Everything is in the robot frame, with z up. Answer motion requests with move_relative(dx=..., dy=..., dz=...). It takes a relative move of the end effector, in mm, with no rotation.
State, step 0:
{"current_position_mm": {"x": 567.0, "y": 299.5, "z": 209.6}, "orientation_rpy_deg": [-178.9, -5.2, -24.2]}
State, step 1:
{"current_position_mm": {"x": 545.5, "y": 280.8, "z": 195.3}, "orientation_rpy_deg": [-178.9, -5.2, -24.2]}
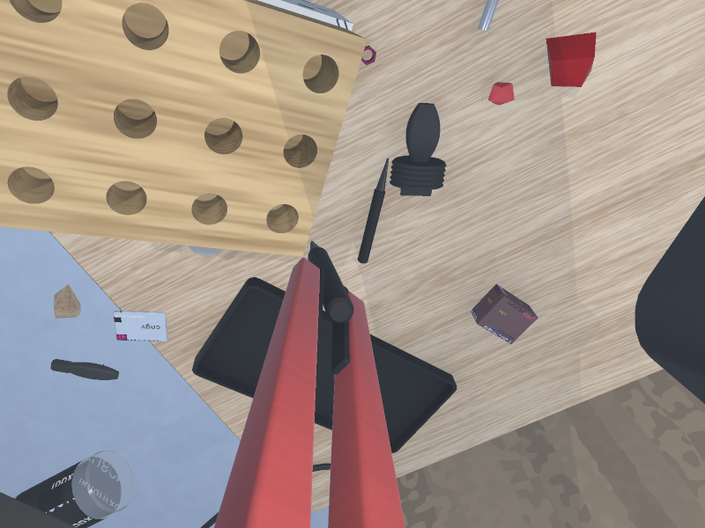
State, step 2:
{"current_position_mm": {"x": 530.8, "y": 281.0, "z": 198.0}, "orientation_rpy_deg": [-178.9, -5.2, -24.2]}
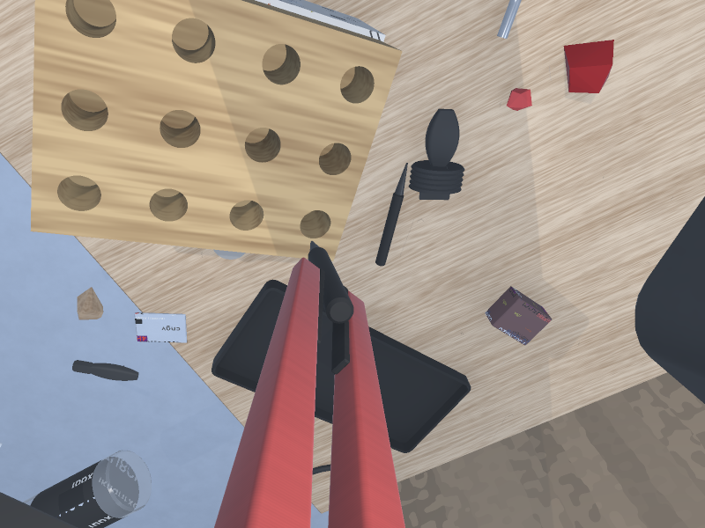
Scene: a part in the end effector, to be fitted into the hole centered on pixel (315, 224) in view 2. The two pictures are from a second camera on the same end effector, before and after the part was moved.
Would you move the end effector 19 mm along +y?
move_relative(dx=0.0, dy=19.0, dz=0.0)
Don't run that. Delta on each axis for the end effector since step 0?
{"x": -36.2, "y": -18.5, "z": -11.6}
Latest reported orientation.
[-178.9, -5.2, -24.2]
